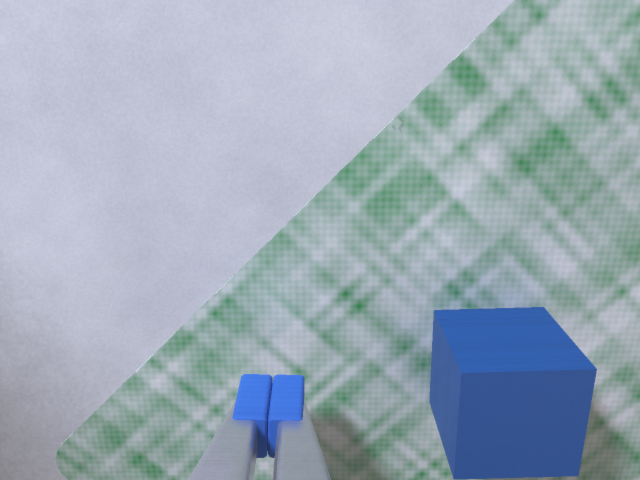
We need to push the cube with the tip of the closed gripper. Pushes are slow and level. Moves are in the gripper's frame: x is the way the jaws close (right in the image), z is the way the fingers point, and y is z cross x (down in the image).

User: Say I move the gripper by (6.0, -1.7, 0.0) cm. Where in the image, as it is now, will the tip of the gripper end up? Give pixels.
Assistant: (488, 345)

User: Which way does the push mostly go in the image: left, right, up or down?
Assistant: right

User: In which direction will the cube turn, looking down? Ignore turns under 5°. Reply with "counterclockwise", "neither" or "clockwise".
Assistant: clockwise
